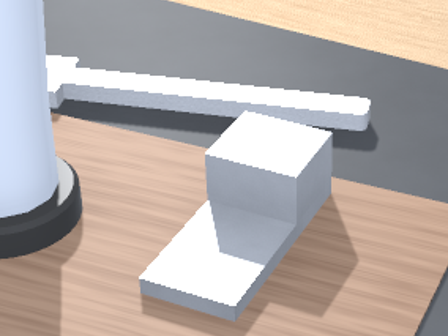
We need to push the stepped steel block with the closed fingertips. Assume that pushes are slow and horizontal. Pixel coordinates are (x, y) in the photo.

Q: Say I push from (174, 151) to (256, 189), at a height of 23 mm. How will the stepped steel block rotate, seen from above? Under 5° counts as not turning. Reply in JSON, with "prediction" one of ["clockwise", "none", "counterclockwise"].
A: {"prediction": "none"}
